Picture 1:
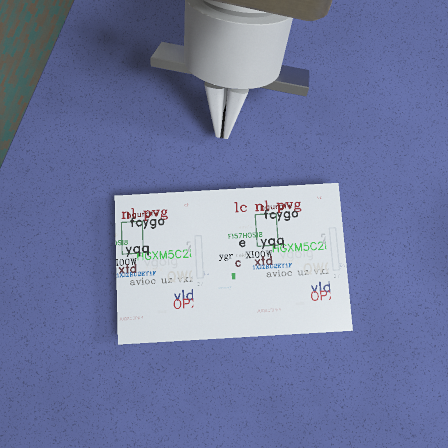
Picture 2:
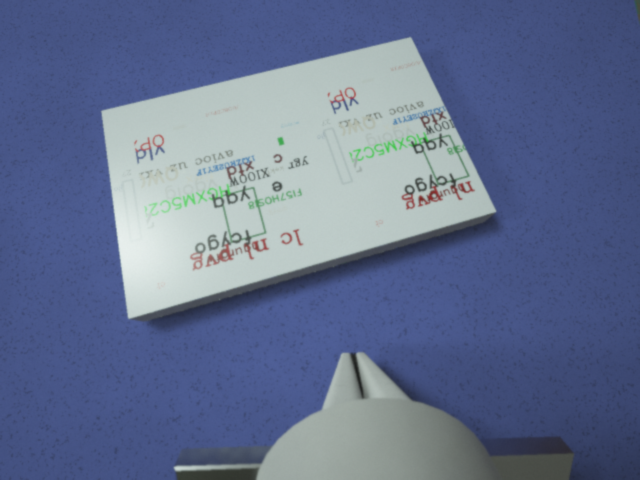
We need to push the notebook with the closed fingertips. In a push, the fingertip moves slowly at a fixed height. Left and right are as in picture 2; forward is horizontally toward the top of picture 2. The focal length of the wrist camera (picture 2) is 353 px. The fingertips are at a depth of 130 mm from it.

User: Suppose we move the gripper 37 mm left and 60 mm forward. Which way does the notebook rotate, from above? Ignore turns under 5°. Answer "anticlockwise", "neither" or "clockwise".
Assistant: clockwise
